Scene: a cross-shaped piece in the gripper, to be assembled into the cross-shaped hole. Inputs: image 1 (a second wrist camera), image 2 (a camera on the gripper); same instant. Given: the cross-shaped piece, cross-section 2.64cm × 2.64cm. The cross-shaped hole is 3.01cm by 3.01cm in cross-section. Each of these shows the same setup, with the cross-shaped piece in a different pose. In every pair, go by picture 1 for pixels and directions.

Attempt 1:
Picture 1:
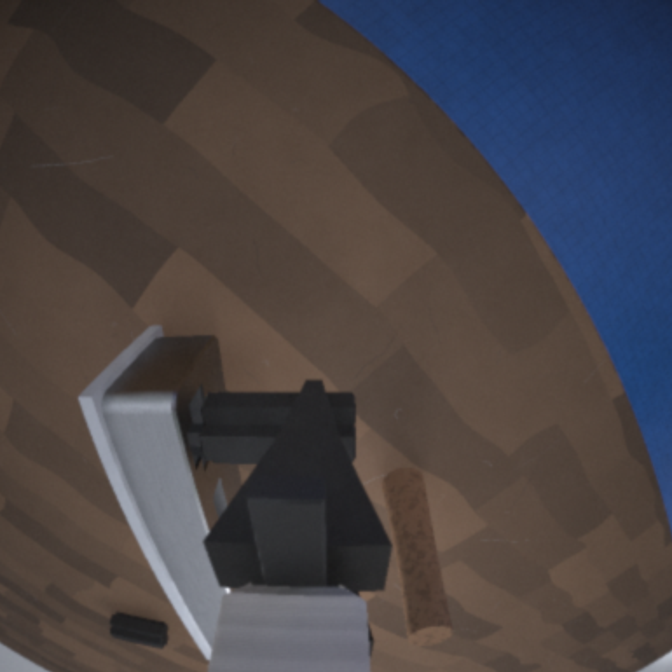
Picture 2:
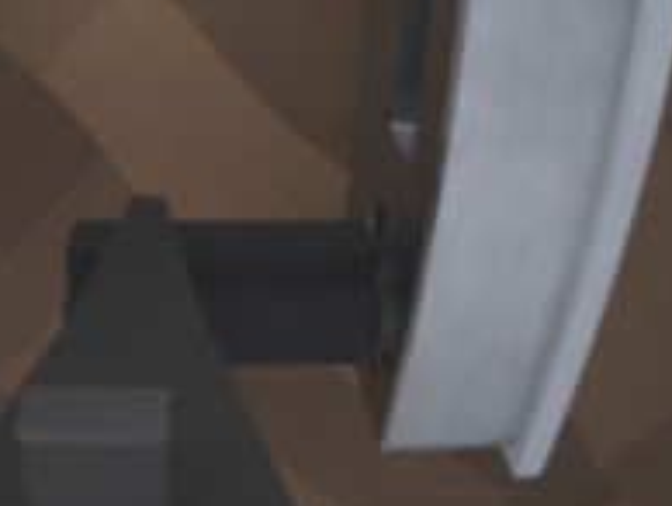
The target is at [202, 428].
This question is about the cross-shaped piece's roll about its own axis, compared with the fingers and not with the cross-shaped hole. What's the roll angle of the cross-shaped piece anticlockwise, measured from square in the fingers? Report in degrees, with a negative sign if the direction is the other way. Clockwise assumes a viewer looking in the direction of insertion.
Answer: 0
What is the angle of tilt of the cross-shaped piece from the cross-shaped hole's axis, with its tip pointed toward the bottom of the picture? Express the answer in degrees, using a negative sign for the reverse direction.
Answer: 0
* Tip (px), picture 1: [208, 428]
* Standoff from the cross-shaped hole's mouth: 2.5 mm

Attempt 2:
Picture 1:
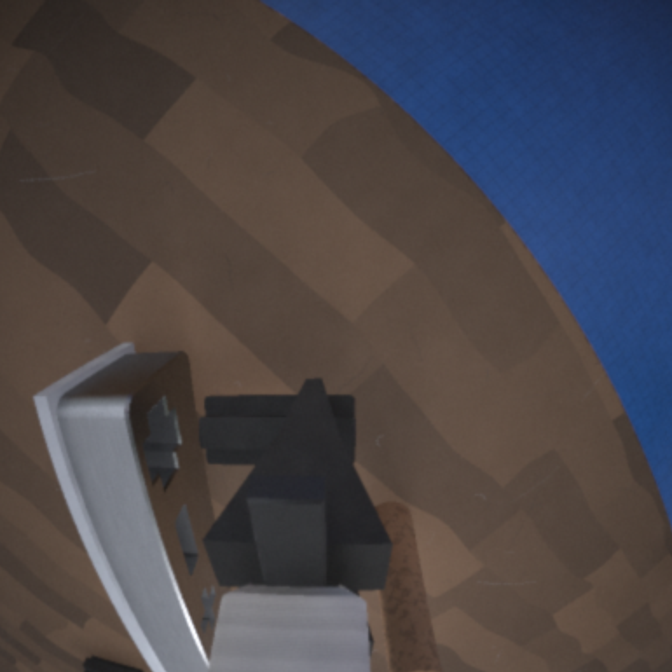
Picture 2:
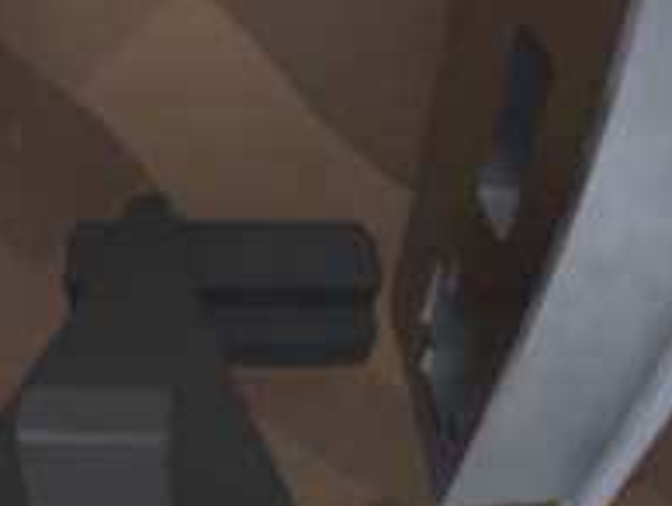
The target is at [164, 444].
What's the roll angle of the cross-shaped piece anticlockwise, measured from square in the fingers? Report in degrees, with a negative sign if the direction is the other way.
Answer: -28
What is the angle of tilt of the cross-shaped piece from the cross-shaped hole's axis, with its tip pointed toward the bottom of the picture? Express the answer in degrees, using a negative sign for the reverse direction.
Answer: 0
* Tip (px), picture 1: [208, 428]
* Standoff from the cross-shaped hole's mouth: 13.3 mm

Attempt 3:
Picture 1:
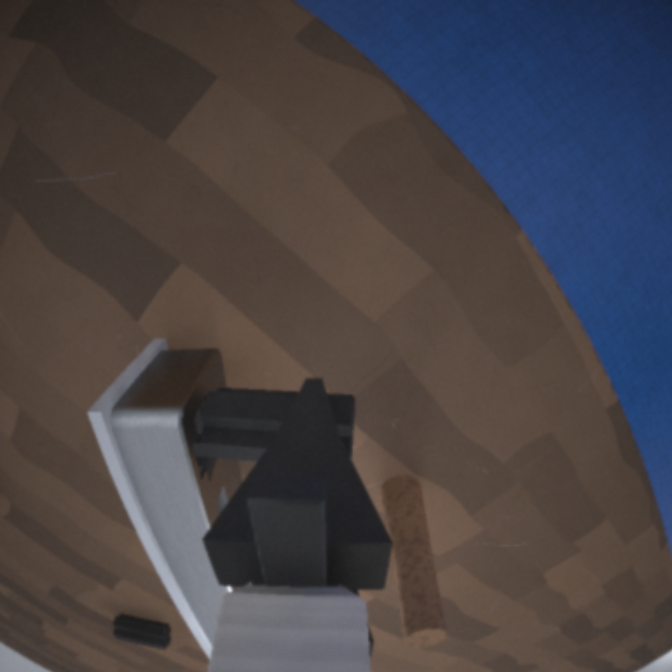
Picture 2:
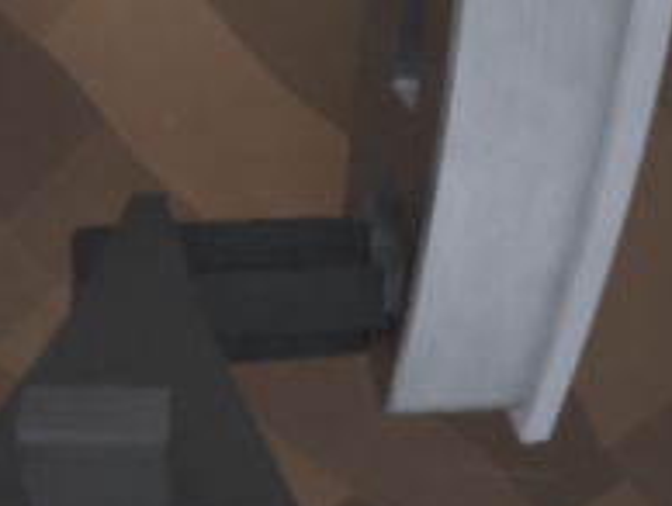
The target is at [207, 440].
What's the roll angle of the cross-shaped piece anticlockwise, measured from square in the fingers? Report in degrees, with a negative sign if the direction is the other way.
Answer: 24
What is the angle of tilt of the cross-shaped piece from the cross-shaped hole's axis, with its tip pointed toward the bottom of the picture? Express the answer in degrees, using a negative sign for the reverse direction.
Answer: -4
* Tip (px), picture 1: [210, 421]
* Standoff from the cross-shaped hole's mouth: 2.4 mm

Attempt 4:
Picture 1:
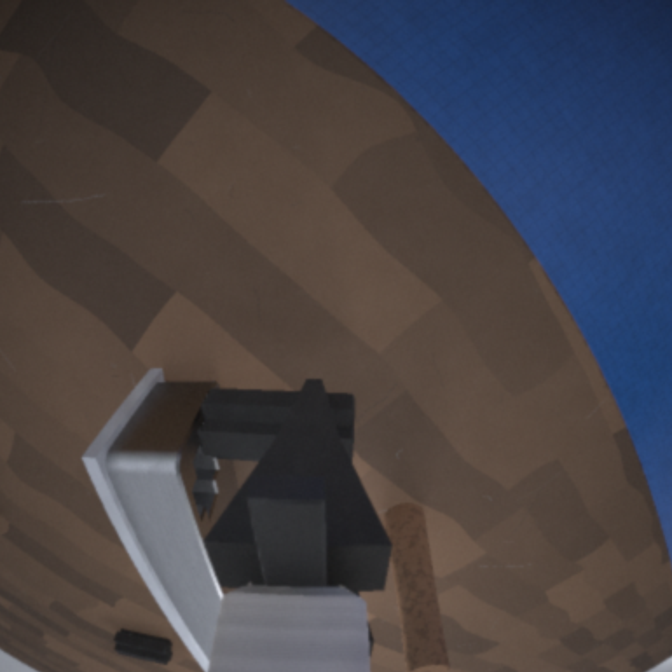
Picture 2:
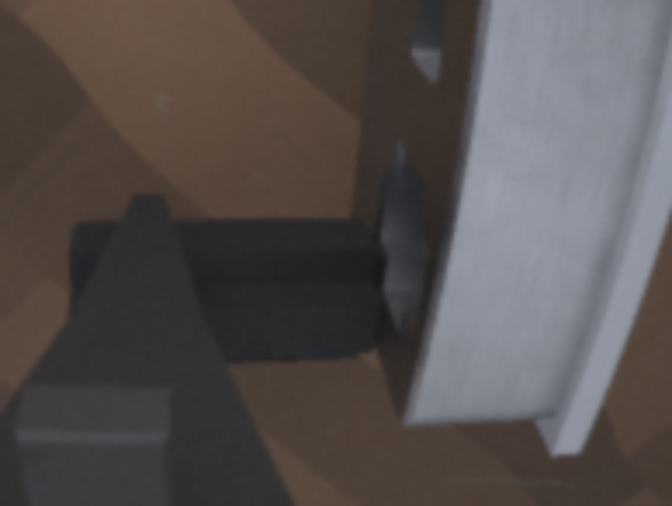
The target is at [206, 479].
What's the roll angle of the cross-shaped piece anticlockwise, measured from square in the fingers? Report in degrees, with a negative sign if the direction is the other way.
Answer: 0
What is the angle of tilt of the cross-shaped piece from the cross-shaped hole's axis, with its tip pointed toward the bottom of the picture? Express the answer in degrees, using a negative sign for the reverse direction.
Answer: -3
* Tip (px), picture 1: [209, 423]
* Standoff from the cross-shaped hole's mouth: 1.2 mm

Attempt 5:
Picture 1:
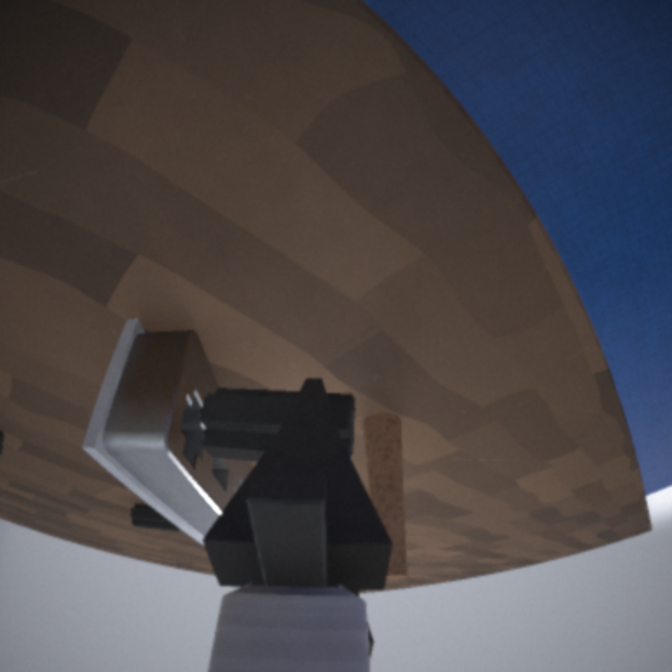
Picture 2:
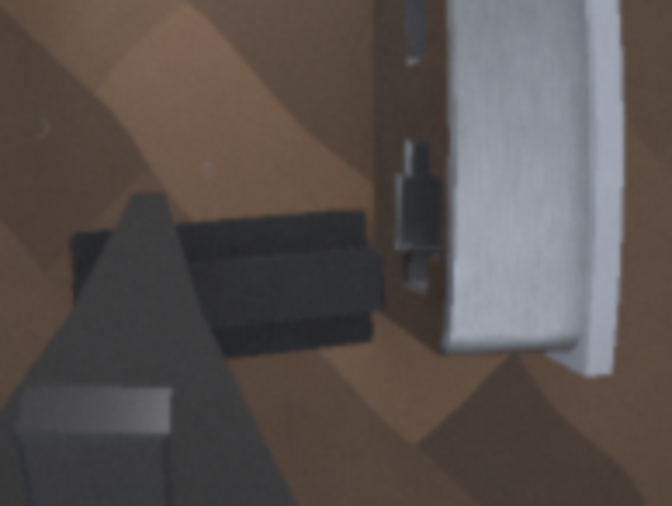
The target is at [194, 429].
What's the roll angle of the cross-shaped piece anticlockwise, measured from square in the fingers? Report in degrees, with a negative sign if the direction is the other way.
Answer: 29
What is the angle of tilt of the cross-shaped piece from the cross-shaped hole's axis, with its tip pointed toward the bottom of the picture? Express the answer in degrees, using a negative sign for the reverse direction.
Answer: -3
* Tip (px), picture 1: [212, 422]
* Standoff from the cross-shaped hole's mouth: 11.9 mm
